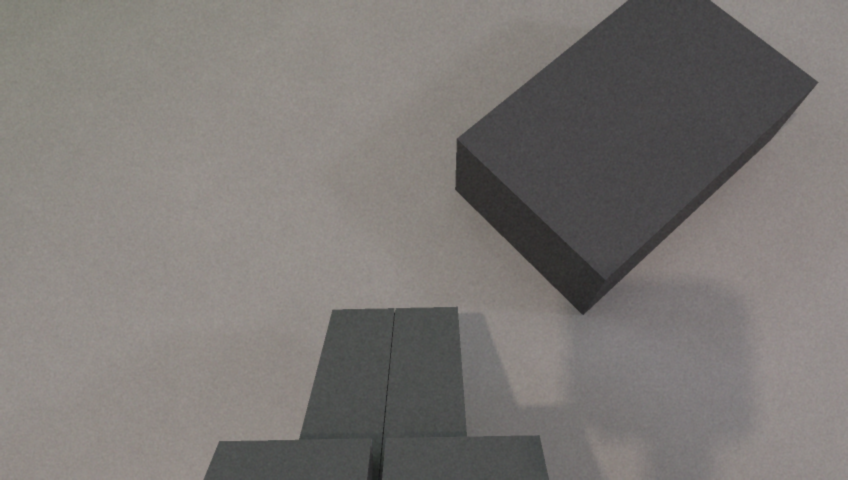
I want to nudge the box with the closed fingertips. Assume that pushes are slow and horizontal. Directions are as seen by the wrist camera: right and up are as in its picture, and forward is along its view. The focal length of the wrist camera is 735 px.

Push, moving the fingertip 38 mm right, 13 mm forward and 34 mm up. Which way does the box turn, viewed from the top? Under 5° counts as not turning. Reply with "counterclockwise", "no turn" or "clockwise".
no turn
